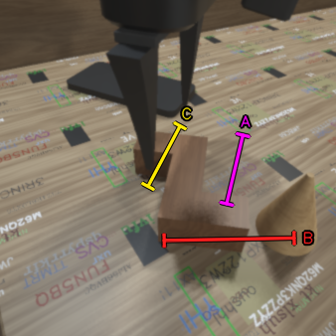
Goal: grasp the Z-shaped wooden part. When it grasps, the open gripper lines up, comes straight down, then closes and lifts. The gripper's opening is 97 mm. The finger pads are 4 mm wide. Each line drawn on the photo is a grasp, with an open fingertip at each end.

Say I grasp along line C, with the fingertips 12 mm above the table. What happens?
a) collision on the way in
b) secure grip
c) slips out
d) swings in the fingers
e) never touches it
b
